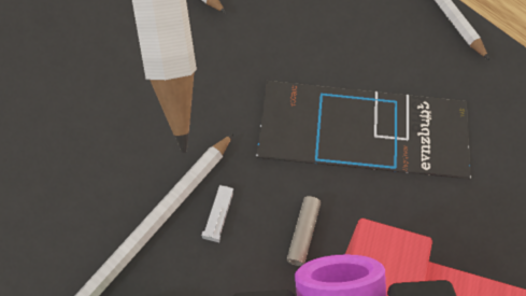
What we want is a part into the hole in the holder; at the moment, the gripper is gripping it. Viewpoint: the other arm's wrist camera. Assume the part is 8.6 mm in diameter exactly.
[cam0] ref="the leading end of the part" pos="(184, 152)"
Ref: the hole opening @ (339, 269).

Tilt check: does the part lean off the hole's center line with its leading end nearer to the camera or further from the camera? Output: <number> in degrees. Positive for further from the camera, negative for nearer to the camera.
+9
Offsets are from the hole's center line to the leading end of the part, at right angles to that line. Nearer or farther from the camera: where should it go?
nearer
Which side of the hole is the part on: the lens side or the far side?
the far side
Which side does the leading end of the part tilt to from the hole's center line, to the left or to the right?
Right
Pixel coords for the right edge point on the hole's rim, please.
(368, 265)
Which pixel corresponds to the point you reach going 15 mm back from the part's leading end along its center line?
(170, 66)
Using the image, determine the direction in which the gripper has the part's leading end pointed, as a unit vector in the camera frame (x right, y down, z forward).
[0.10, 0.96, 0.27]
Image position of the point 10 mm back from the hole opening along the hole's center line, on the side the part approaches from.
(334, 206)
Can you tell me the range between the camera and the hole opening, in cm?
9.8 cm
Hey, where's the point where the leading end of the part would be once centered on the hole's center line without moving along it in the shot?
(330, 153)
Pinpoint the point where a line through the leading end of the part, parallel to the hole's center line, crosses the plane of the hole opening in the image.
(195, 253)
